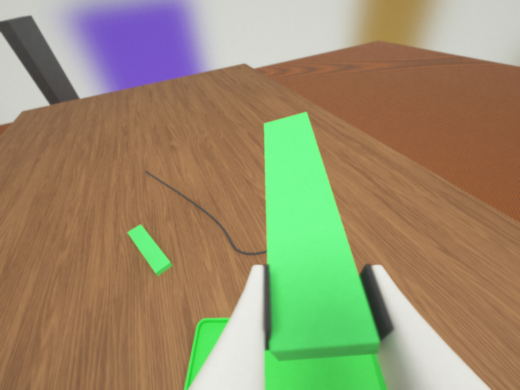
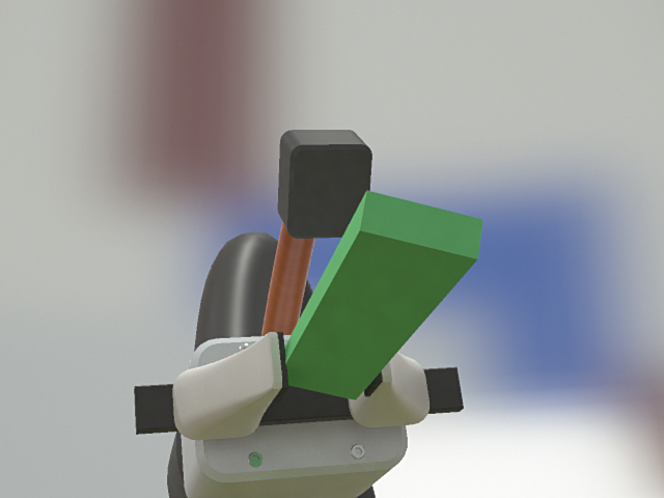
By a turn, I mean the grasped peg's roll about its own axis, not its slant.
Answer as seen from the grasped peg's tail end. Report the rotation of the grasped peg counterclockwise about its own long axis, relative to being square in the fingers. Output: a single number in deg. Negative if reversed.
17
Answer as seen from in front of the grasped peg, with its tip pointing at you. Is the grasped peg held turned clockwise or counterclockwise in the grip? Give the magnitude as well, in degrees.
17° clockwise
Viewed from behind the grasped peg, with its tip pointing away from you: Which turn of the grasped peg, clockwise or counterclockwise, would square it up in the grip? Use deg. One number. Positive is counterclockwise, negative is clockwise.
-17
